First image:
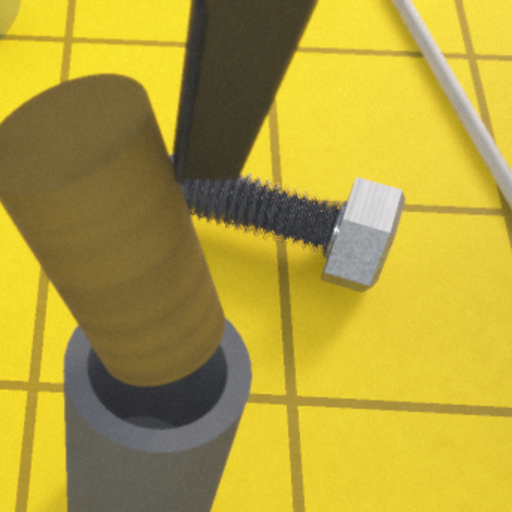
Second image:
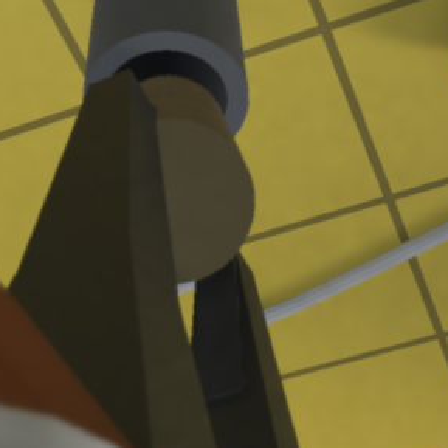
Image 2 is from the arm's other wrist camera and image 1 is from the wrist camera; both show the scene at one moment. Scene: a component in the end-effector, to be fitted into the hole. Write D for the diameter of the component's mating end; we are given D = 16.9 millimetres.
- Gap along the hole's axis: 7.2 mm
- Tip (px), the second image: [168, 132]
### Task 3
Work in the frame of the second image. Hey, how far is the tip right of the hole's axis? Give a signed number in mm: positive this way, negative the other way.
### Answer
+0.3
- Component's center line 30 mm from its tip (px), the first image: [66, 138]
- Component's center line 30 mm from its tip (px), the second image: [170, 199]
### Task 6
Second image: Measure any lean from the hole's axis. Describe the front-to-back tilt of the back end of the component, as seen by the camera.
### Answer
Leaning toward the camera
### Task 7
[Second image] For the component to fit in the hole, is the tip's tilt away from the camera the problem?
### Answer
Yes
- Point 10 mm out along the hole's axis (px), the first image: [163, 323]
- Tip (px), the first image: [161, 334]
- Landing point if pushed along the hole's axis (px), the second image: [167, 100]
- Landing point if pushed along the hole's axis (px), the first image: [157, 364]
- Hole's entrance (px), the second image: [165, 101]
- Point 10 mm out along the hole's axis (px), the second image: [166, 145]
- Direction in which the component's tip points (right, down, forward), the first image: [0.37, 0.63, 0.68]
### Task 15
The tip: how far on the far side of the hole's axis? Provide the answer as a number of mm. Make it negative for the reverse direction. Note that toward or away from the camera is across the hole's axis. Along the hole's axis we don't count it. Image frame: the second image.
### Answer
-0.1
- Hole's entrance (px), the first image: [157, 366]
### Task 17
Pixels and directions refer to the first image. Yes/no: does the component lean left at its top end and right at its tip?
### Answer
yes
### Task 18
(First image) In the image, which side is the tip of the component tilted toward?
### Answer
Right
